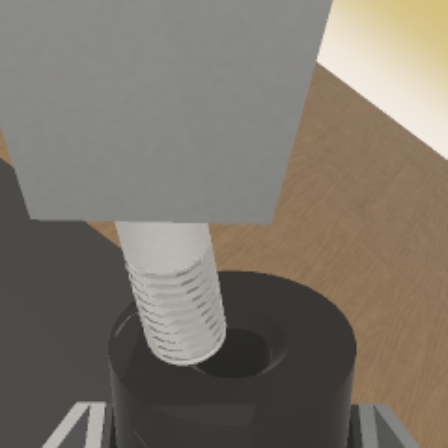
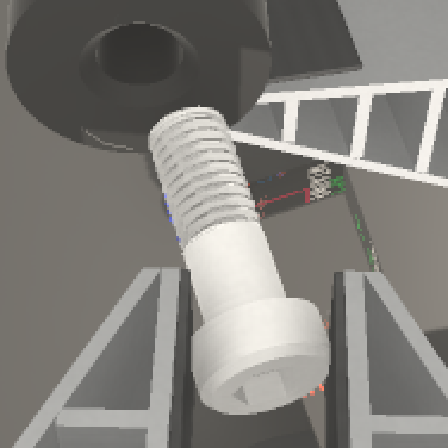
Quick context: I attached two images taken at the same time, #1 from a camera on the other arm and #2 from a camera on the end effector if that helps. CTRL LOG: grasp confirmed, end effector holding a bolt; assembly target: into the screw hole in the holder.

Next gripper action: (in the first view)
Tilt the bolt's rear end 6° to the right and 13° away from the viewer, pivoting on its leading end. Move the bolt 4.5 mm to the right and 4.3 mm away from the viewer. Then slide it straight in.
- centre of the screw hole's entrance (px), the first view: (232, 341)
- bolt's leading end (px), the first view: (186, 335)
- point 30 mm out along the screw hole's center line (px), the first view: (233, 65)
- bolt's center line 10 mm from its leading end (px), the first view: (171, 266)
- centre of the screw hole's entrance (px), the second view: (139, 66)
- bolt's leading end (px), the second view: (186, 129)
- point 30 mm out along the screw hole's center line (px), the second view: (143, 326)
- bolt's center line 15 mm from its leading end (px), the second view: (228, 258)
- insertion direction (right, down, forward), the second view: [-0.05, -0.80, 0.59]
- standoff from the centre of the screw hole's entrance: 4.3 mm
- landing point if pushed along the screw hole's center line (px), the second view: (184, 97)
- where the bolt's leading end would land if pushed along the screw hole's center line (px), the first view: (188, 368)
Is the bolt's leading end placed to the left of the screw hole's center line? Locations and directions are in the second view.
no
